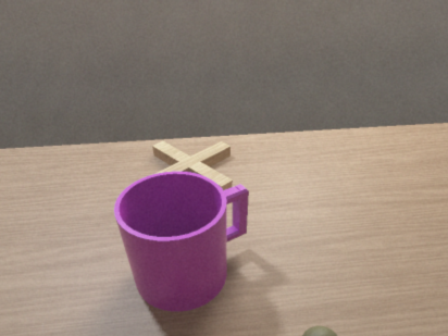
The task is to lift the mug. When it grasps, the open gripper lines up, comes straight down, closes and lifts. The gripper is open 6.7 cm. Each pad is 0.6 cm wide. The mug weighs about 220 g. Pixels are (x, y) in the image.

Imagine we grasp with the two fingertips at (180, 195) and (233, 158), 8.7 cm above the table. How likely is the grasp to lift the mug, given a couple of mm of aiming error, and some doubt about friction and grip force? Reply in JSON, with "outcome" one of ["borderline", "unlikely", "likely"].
{"outcome": "unlikely"}
